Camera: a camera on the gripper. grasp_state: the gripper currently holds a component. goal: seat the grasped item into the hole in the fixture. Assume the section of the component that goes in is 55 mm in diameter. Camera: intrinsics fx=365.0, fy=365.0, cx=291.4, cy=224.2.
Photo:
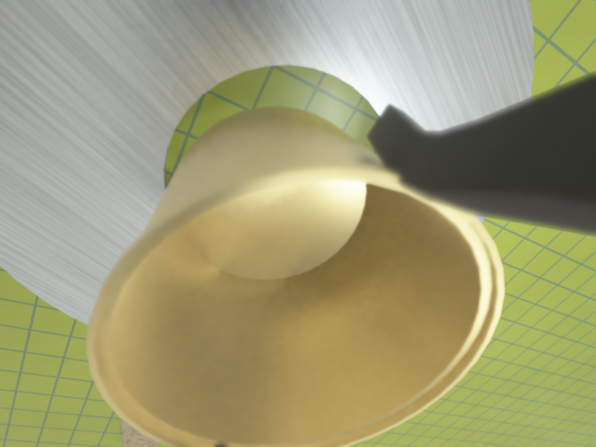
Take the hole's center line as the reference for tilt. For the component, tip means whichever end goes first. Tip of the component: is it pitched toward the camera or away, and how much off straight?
Away, 2°
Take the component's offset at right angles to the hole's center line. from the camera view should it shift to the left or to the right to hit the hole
to the right
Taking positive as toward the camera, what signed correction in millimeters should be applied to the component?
+1 mm
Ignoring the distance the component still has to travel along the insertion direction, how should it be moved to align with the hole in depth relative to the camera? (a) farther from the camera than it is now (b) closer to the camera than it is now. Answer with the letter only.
b
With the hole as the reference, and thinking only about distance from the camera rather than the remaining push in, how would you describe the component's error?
Further from the camera than the target
